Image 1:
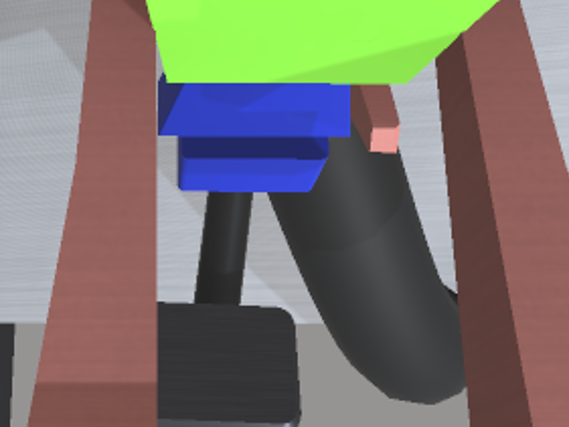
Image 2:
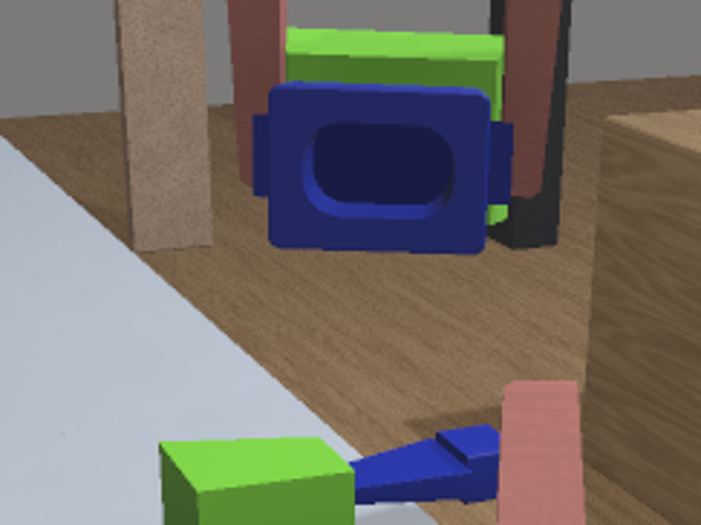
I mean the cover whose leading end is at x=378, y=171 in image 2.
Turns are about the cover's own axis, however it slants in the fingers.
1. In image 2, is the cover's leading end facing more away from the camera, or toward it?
toward
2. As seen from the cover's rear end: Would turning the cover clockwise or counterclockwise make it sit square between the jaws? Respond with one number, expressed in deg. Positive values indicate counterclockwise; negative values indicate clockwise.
0.0
